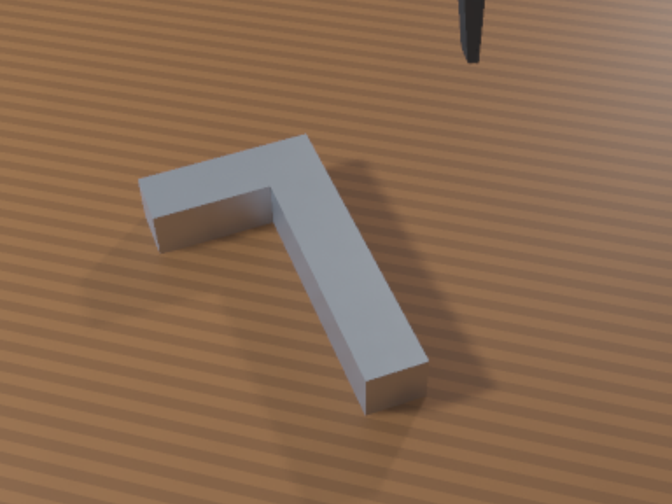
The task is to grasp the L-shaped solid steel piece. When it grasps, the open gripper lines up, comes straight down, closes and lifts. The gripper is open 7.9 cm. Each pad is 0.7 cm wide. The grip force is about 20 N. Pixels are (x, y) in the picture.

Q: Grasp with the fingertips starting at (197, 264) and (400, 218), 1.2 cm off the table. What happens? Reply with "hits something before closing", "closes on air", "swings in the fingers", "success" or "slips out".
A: success
